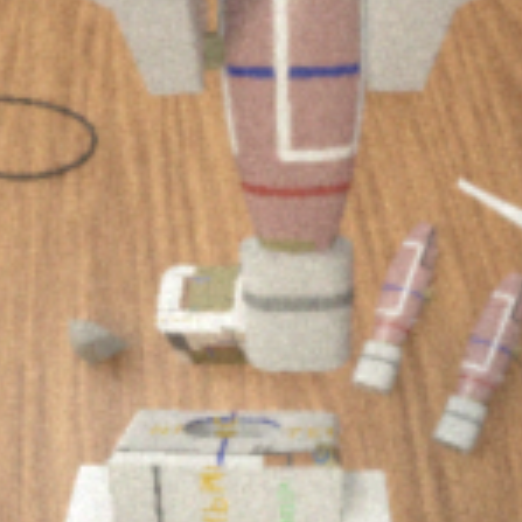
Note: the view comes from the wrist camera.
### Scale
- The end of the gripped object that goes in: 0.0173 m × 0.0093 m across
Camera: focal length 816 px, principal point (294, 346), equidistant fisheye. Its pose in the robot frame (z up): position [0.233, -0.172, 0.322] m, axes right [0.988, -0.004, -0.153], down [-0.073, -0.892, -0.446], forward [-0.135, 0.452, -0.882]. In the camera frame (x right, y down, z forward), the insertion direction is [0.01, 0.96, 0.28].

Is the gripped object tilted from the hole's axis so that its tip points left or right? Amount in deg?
1° right
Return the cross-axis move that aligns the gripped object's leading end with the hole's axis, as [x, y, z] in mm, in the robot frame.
[-12.9, 5.7, -4.2]
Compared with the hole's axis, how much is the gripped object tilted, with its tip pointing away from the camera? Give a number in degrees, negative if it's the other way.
15
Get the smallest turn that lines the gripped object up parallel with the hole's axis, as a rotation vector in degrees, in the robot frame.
[-15, 0, 2]
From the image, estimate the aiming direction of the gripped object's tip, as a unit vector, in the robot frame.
[-0.11, -0.53, -0.84]
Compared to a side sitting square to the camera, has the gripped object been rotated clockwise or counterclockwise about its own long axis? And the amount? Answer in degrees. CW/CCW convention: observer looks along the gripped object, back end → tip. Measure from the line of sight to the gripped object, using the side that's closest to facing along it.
2° clockwise
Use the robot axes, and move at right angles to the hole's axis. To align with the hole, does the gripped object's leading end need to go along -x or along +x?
-x
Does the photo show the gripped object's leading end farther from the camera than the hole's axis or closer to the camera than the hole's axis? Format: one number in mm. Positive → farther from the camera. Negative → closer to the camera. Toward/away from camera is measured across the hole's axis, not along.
-8.9
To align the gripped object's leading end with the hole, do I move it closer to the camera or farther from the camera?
Farther
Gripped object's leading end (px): (298, 356)
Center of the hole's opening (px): (231, 427)
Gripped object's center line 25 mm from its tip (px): (296, 213)
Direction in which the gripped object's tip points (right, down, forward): [0.02, 0.86, 0.52]
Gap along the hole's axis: 15.9 mm
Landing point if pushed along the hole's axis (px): (299, 445)
